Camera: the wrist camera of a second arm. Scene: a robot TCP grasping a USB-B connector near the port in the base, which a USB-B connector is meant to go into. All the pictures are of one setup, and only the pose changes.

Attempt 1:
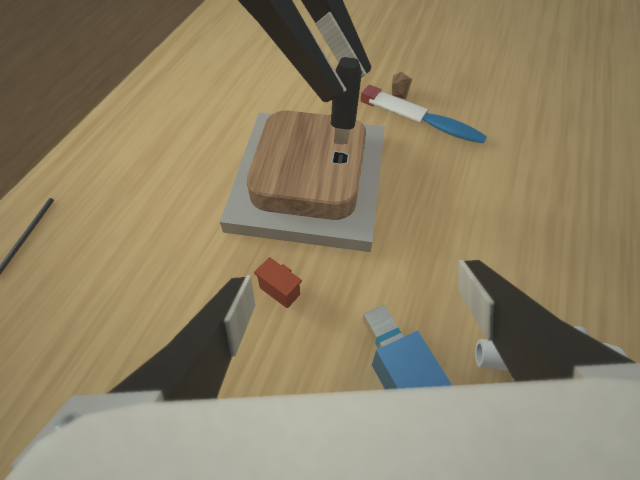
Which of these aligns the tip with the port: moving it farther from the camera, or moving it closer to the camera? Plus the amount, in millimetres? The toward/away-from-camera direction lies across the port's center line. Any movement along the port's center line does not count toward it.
0.3 mm closer

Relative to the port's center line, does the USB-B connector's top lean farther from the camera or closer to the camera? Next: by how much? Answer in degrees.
2.6° farther

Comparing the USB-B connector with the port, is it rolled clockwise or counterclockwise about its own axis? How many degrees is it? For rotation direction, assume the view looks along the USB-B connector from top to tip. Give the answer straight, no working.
1.2° clockwise

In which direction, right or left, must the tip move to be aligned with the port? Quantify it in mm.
0.0 mm

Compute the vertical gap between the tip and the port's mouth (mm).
13.6

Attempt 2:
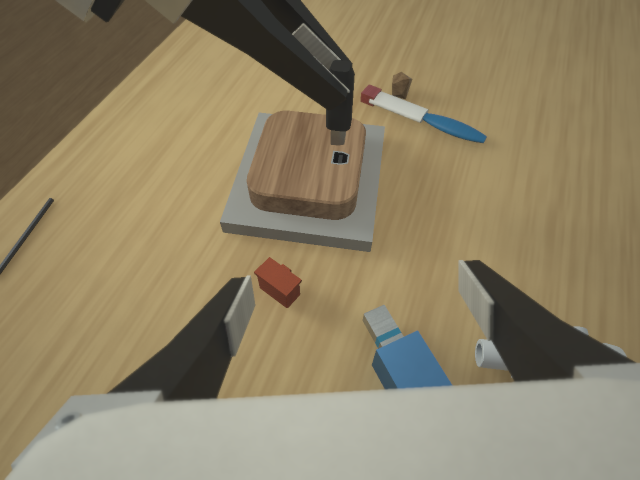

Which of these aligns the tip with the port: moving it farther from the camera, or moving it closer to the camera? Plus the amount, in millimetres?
2.3 mm farther

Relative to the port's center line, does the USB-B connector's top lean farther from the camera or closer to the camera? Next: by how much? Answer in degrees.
1.1° closer

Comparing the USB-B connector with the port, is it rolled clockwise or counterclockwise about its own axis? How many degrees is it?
0.0°

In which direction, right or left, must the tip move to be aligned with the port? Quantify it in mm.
1.7 mm right

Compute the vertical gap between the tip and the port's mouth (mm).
15.4

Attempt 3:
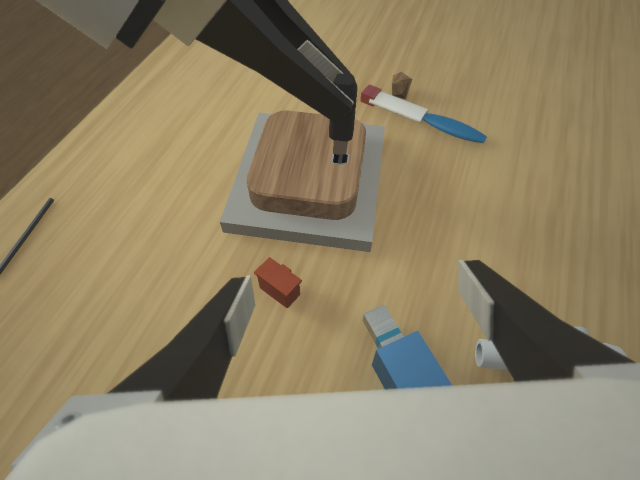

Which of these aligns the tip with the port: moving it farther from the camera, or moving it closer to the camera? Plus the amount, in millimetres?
0.0 mm

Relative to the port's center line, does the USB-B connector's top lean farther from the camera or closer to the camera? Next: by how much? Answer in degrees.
0.0°

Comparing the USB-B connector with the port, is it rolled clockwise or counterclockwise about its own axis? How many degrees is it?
0.0°

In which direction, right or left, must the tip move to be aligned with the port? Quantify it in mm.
0.3 mm right

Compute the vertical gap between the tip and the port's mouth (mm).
6.3

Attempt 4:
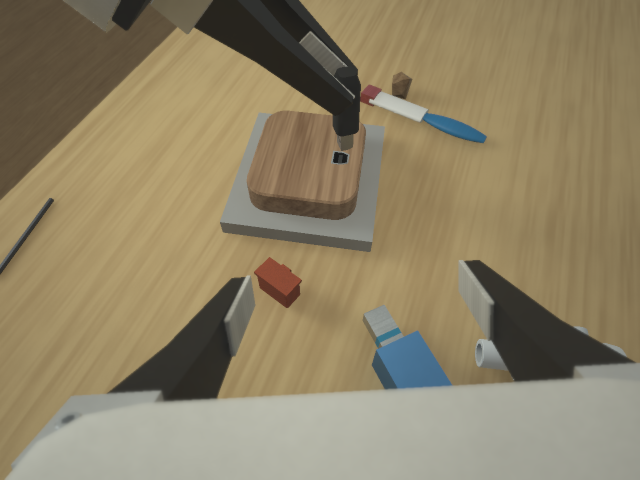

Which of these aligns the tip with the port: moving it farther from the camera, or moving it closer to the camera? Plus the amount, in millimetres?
1.4 mm closer

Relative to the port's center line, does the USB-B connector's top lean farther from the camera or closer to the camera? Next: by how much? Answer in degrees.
1.4° farther

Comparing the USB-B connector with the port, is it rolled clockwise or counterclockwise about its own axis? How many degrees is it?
24.2° counterclockwise

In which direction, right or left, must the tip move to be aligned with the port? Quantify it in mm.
2.3 mm left

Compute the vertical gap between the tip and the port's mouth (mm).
8.5

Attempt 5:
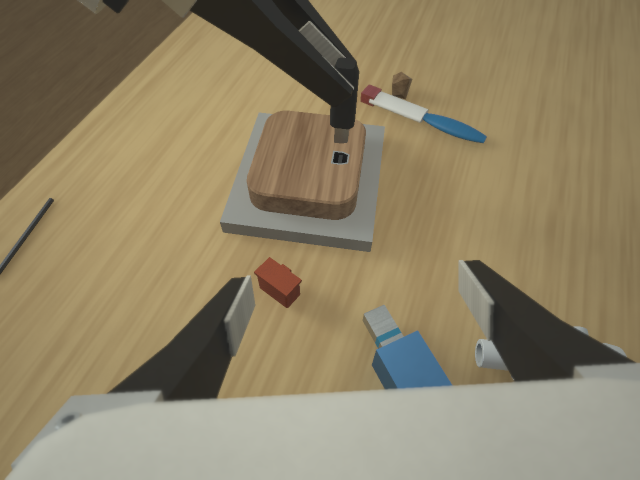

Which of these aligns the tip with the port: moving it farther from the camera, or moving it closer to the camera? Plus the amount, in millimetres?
0.0 mm

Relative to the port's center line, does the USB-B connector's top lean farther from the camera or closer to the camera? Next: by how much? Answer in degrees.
0.0°

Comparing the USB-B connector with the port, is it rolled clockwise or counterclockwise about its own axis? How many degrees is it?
0.0°

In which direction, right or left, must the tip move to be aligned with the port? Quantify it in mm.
0.0 mm

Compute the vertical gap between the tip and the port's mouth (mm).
14.7

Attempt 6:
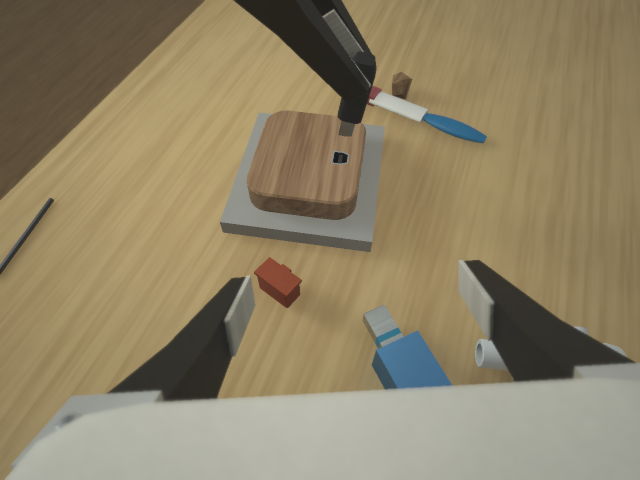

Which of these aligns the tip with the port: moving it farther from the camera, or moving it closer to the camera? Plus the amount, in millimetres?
0.1 mm farther

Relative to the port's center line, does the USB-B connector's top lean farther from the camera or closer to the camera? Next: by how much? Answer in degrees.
3.7° closer

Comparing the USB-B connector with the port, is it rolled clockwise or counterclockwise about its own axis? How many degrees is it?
0.8° clockwise

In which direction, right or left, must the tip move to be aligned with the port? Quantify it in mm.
1.9 mm left

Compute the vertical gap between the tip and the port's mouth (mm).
20.1
